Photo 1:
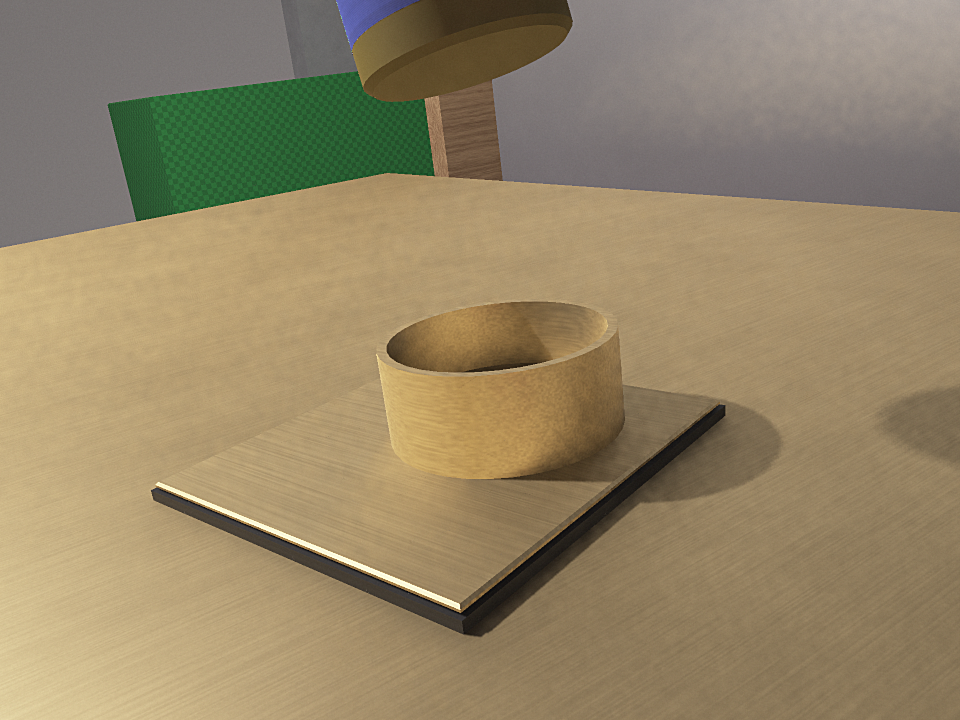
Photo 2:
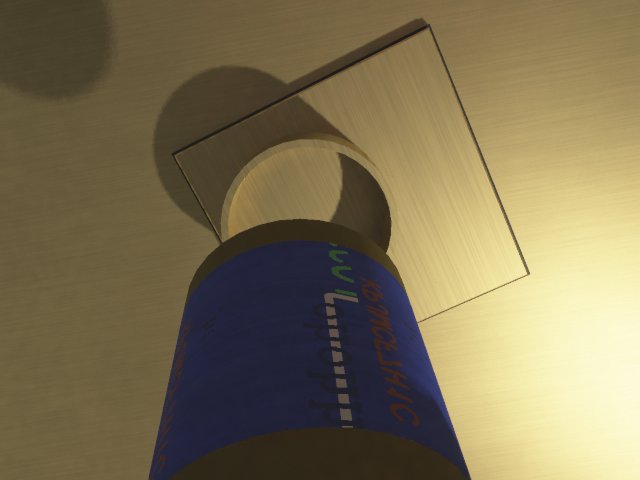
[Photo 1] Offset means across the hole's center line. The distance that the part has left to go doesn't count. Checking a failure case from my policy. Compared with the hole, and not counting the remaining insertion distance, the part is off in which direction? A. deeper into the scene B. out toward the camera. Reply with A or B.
A
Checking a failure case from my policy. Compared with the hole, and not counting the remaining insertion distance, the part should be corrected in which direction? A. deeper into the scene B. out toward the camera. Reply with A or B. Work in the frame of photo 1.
B
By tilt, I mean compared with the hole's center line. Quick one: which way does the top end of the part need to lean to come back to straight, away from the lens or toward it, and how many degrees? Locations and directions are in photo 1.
Toward the lens, 13°
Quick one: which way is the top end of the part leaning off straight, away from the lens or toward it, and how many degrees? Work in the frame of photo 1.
Away from the lens, 13°
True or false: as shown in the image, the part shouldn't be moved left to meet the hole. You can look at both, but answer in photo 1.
False
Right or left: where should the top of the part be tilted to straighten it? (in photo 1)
right
